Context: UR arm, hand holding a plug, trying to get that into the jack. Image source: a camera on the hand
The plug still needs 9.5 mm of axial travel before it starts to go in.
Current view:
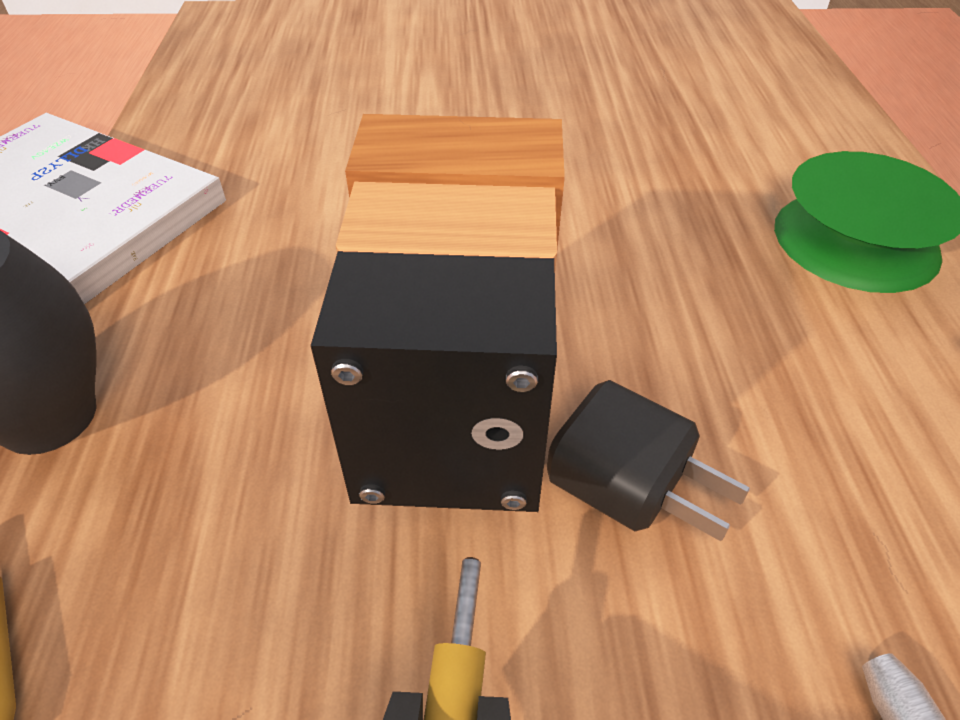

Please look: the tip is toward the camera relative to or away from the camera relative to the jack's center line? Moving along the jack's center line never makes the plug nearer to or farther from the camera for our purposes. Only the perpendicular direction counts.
away

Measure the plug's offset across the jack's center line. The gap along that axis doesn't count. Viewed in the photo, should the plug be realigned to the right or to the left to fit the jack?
Right

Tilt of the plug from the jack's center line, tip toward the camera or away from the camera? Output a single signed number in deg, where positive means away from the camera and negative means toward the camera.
-10

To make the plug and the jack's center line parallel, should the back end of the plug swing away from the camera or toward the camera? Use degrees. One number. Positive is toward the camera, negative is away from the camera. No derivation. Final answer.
10
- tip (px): [472, 559]
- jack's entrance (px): [497, 434]
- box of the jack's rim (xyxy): [485, 426, 509, 441]
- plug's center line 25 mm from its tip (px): [455, 688]
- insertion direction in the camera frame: [0.05, -0.74, 0.67]
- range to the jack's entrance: 13.4 cm
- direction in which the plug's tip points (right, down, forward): [0.12, -0.83, 0.54]
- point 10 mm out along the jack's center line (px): [495, 479]
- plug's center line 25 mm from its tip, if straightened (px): [464, 683]
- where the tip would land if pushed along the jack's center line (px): [474, 519]
